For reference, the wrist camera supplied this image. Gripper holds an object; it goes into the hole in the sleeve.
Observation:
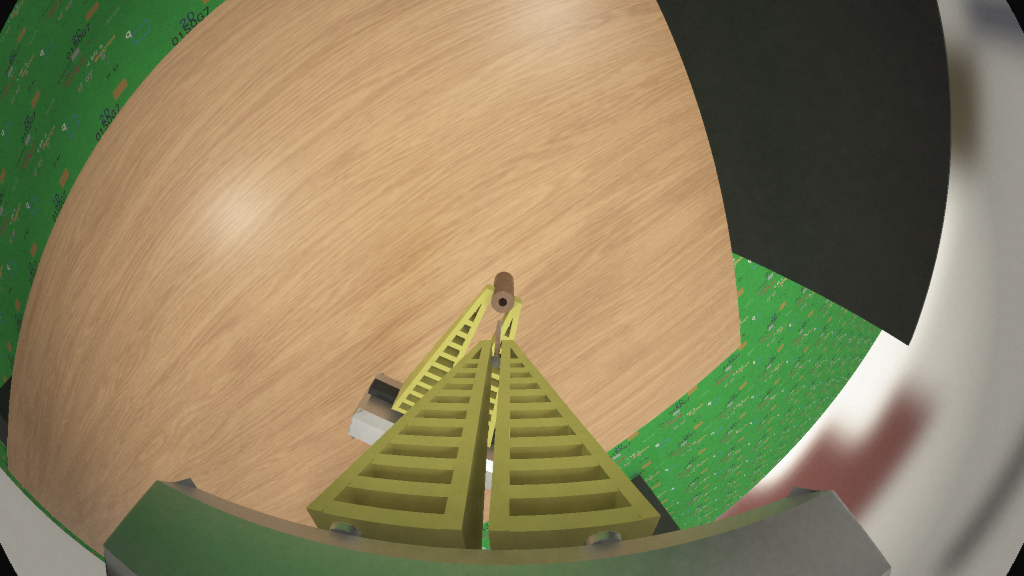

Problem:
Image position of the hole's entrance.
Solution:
(502, 302)

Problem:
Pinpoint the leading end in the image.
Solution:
(499, 319)

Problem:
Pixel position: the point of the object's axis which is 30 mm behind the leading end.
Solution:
(497, 351)

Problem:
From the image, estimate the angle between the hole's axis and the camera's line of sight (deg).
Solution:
20 deg

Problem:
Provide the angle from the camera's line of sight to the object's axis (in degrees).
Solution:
23 deg

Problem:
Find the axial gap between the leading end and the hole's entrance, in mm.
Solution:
21.5 mm

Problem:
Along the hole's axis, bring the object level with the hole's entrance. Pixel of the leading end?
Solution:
(500, 303)

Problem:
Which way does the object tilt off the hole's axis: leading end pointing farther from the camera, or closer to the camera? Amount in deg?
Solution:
0 deg

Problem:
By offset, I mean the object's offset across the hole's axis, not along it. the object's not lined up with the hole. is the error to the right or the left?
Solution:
to the left

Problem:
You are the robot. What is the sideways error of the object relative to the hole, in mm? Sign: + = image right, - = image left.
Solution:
-1.0 mm
